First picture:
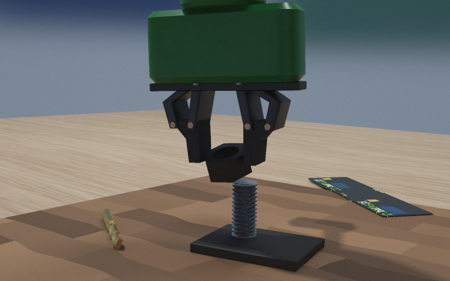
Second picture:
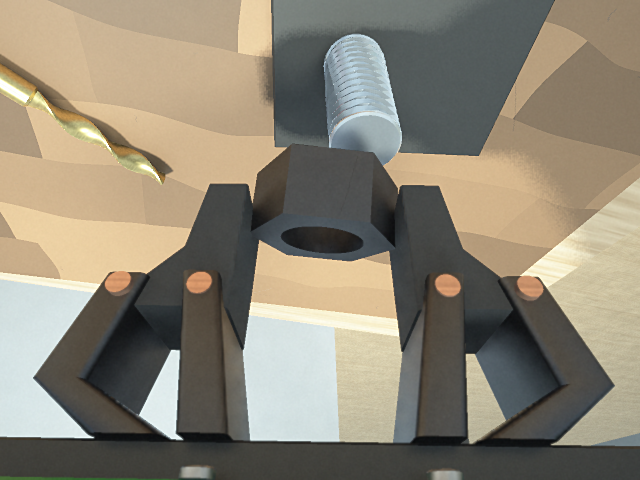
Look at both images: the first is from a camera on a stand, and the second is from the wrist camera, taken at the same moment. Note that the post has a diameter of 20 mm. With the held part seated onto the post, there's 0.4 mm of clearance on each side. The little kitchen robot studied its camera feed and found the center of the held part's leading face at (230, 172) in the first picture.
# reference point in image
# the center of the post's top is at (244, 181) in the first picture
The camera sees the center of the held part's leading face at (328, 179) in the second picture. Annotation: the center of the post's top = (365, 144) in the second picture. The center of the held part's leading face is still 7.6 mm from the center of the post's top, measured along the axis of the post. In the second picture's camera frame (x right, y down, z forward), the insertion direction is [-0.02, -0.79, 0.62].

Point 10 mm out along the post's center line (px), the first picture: (245, 169)
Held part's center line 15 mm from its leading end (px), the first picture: (226, 154)
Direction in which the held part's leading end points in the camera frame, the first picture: [0.22, 0.90, 0.38]
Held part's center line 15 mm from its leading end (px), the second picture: (322, 233)
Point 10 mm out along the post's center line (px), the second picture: (369, 170)
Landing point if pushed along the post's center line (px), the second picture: (327, 160)
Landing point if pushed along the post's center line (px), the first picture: (230, 181)

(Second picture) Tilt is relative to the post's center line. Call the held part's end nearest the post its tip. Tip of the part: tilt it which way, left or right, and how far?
9° to the left

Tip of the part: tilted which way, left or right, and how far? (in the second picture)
9° to the right

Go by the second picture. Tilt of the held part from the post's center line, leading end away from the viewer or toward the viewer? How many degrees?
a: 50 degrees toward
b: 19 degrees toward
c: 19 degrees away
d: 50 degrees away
b

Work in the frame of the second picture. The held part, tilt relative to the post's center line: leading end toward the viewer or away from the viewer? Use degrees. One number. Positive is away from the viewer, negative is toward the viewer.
-19

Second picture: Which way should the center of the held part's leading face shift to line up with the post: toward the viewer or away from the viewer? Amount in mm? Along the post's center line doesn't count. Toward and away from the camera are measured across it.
Toward, 3.9 mm

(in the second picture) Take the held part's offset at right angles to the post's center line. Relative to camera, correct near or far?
Near
